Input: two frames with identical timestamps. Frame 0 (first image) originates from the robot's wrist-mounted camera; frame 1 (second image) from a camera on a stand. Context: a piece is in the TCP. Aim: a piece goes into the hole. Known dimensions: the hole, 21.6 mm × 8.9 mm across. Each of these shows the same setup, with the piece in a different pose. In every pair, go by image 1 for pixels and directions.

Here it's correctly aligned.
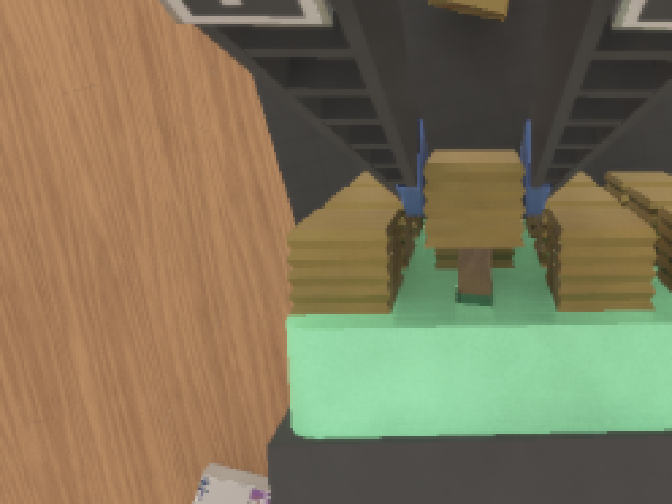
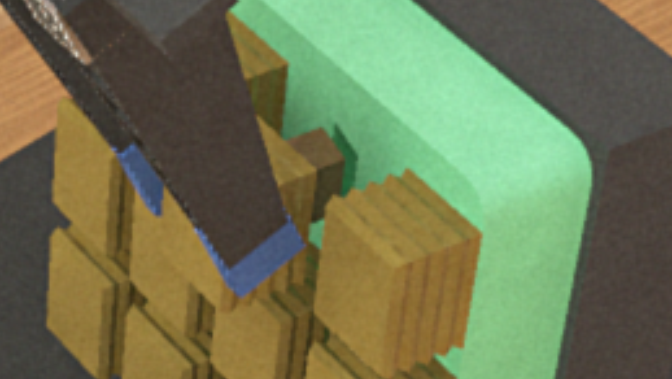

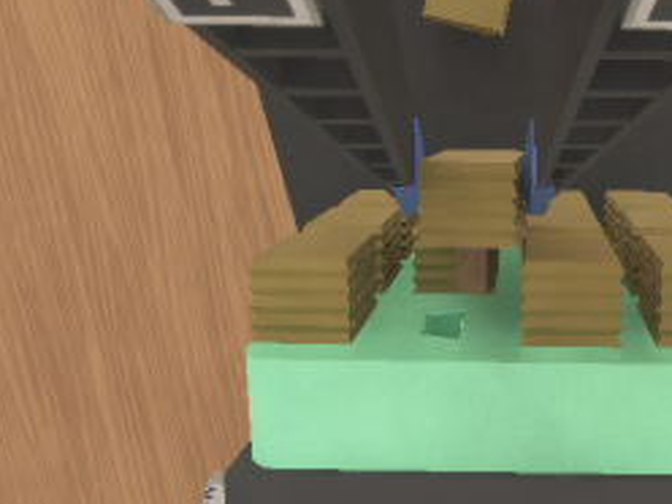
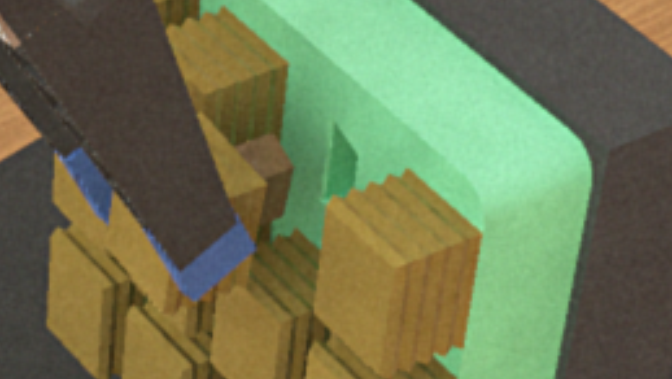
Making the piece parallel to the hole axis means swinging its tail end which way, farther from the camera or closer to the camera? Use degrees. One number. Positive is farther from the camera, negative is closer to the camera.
0
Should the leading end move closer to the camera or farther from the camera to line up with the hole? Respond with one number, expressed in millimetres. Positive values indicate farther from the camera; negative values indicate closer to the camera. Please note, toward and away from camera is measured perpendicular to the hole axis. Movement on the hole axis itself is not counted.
-3.6
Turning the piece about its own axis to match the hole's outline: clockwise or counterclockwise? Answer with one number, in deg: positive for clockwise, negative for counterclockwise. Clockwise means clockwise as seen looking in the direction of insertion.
-6
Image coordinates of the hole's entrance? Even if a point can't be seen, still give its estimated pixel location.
(443, 322)

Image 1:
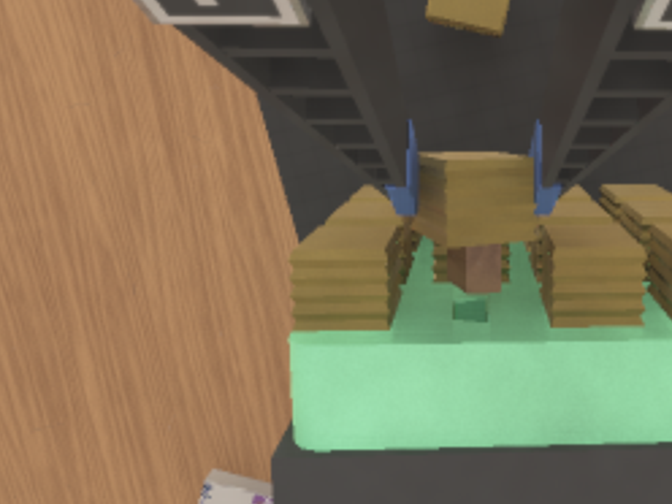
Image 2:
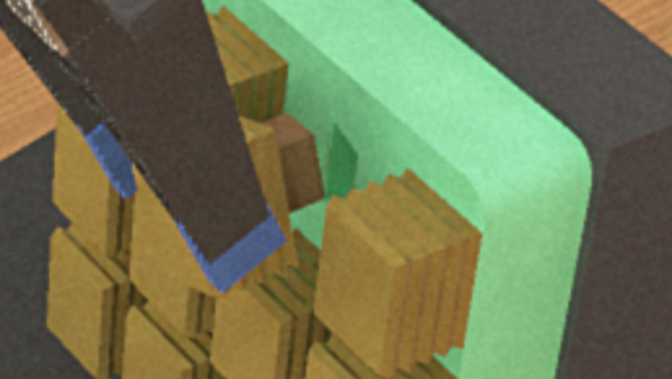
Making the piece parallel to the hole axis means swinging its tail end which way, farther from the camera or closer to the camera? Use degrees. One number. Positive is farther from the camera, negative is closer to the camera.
-2
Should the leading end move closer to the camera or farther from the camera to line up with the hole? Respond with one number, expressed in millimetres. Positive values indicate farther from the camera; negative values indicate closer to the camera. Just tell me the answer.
6.2
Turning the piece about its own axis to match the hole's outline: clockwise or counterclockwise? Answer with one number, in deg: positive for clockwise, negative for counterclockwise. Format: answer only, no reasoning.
21
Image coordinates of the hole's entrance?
(471, 308)

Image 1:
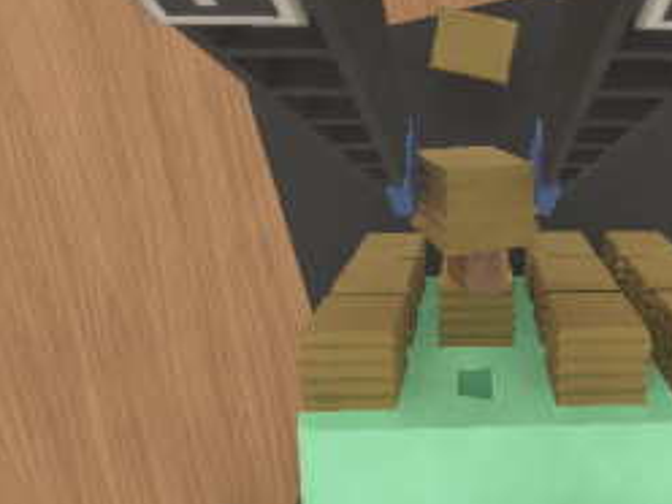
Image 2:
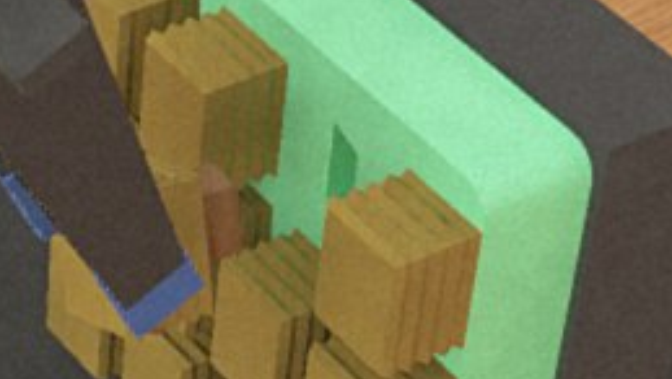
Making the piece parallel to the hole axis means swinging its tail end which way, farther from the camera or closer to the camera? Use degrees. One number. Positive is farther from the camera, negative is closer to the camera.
4
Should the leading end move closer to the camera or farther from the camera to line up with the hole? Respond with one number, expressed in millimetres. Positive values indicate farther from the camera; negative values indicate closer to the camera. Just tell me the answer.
1.5
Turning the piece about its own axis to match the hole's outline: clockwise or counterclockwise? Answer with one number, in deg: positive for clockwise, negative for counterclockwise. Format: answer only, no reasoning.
21
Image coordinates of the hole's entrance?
(476, 381)

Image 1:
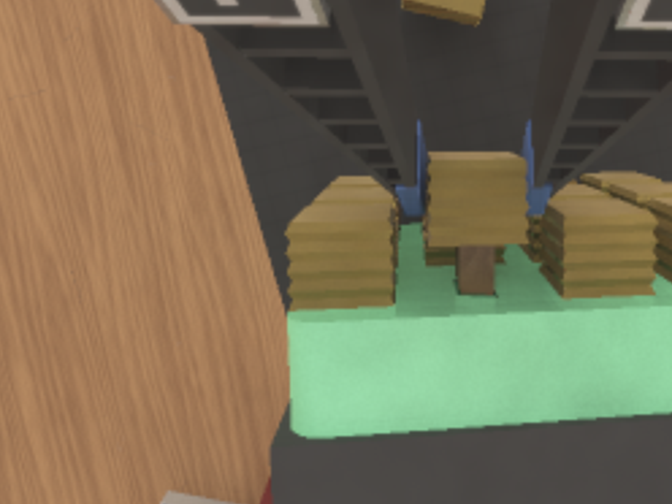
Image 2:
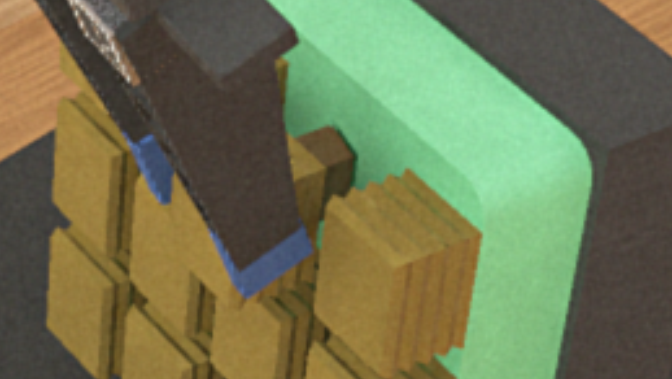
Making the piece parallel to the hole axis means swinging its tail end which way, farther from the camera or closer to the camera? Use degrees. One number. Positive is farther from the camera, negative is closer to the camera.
0
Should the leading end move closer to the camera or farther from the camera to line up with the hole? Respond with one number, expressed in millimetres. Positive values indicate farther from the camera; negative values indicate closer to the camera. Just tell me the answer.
-0.2
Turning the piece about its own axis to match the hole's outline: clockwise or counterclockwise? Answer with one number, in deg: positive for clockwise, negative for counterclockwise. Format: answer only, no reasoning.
0
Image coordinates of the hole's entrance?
(473, 286)
